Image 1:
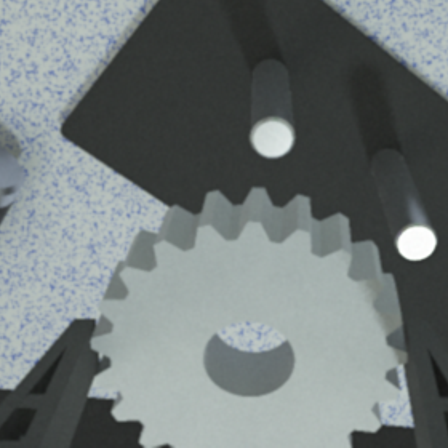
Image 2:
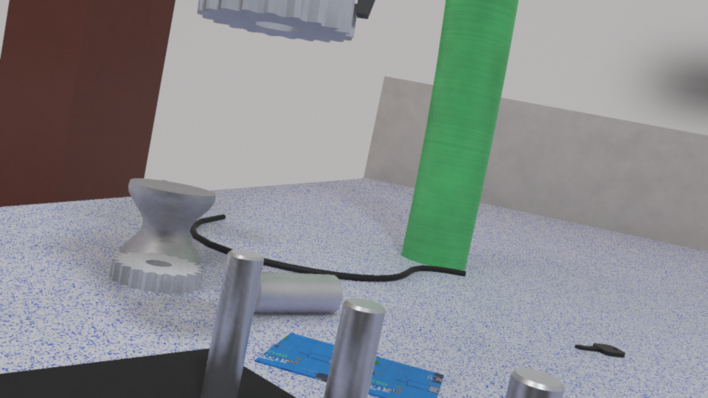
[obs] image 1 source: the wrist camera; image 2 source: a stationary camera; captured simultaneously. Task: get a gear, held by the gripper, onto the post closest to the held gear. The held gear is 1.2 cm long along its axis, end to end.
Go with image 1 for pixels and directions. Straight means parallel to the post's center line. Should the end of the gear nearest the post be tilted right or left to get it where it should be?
left
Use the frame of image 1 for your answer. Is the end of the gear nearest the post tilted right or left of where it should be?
right
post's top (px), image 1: [272, 139]
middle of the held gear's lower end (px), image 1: [253, 317]
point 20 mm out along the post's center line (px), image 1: [273, 169]
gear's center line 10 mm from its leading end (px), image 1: [249, 353]
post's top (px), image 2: [246, 253]
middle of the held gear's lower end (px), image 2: [276, 26]
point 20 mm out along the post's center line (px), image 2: [256, 200]
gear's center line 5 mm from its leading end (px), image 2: [278, 12]
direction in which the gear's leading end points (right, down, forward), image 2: [-0.14, 0.99, 0.09]
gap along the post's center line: 82.6 mm
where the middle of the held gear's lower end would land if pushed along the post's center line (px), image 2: [233, 250]
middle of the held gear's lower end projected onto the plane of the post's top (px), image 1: [256, 138]
